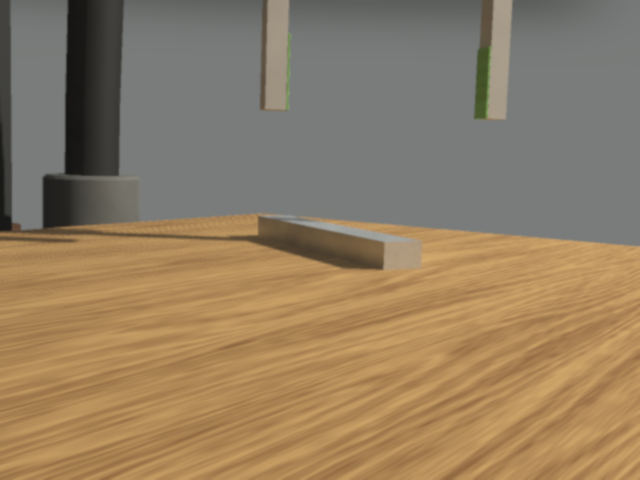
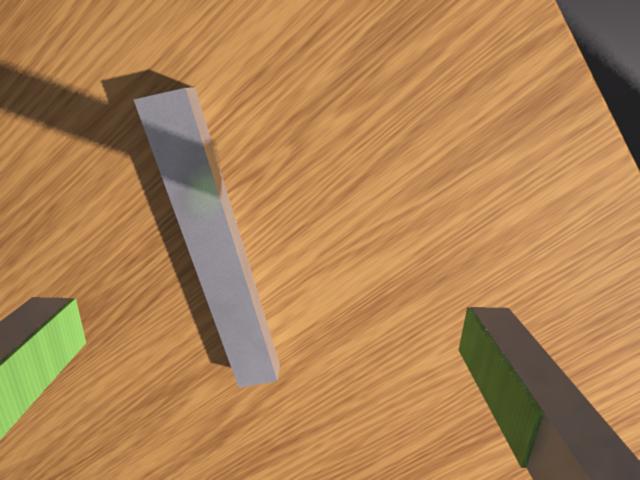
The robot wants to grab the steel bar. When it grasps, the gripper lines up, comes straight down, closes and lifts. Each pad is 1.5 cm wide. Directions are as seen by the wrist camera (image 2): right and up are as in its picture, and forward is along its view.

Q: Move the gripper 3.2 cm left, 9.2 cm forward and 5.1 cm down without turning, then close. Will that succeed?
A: No.
